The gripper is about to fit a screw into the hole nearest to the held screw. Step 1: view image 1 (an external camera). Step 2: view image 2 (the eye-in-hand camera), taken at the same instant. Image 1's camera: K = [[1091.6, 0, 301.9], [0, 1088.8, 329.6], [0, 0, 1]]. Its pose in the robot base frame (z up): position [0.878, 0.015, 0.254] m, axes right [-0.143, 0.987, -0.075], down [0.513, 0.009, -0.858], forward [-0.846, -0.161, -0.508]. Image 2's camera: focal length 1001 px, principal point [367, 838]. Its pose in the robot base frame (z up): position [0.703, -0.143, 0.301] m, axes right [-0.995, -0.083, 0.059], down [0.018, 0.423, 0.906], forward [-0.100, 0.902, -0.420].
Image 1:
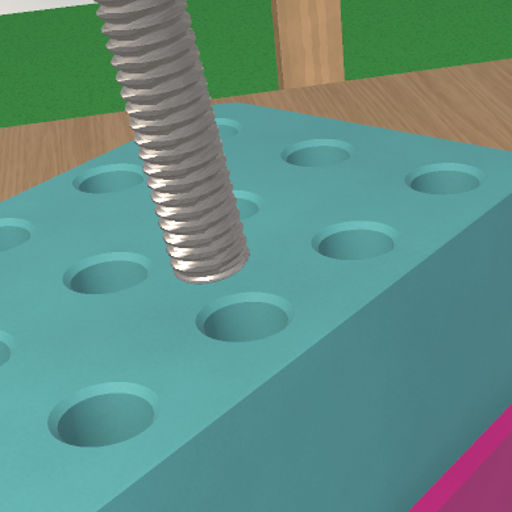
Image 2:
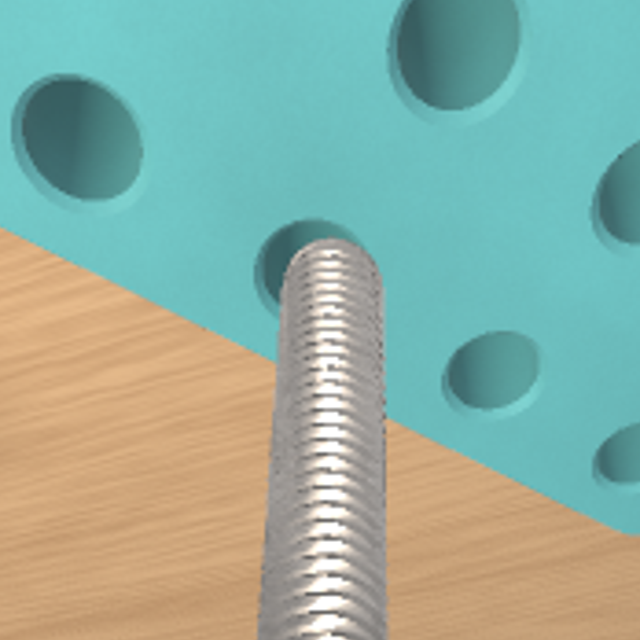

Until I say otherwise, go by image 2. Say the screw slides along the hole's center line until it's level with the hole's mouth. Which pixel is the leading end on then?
[330, 243]

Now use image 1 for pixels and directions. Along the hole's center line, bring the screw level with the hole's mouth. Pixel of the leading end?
[217, 309]

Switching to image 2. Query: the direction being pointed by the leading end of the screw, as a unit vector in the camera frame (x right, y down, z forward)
[0.00, -0.86, 0.52]

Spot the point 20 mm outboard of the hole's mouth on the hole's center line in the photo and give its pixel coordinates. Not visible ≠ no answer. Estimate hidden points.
[318, 363]

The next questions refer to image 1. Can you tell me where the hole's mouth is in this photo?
[245, 316]

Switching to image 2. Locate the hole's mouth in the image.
[314, 277]

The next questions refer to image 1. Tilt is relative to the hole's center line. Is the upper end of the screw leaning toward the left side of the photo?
Yes

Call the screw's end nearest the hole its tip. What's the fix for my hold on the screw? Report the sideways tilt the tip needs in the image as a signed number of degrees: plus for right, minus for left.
-7°

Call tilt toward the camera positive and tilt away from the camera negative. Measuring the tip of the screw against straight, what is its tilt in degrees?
-2°

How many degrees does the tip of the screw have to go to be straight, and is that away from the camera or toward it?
2°, toward the camera

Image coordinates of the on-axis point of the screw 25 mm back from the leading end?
[180, 149]

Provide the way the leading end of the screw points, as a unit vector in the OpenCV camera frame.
[0.19, 0.82, 0.54]

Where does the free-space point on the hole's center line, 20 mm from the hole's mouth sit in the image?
[234, 225]

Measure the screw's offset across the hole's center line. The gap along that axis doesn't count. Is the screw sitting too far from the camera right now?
Yes

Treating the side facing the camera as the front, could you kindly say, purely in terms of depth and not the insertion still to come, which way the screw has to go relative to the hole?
Toward the front

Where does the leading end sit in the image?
[211, 264]

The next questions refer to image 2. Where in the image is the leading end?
[333, 286]

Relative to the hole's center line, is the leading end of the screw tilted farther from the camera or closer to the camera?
farther

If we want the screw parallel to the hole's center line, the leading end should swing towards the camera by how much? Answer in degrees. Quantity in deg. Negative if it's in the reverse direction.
6
